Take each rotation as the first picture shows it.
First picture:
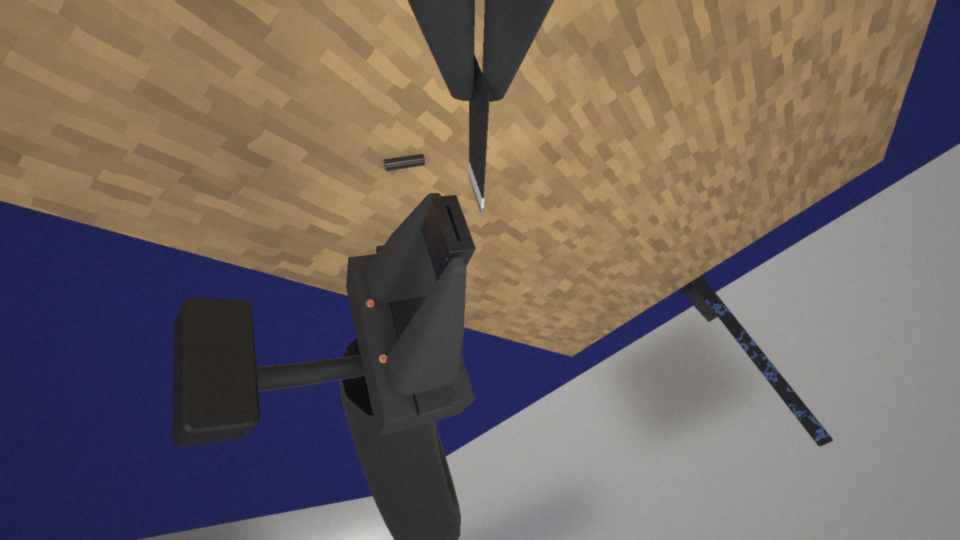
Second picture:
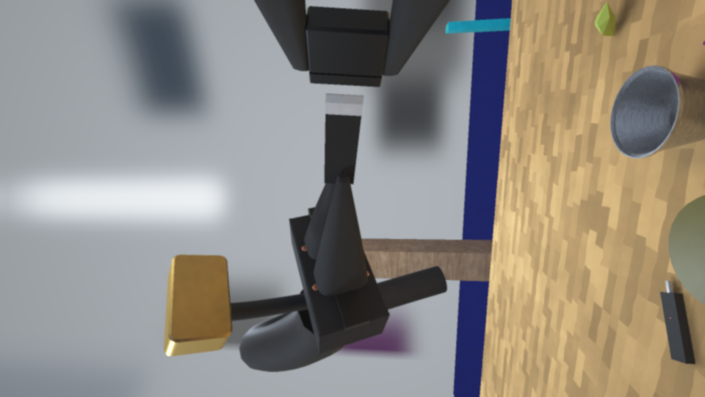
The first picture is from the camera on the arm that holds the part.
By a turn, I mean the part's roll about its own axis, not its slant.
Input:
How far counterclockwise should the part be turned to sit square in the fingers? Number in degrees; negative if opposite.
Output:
-17
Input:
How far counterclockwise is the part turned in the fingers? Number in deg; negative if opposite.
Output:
17
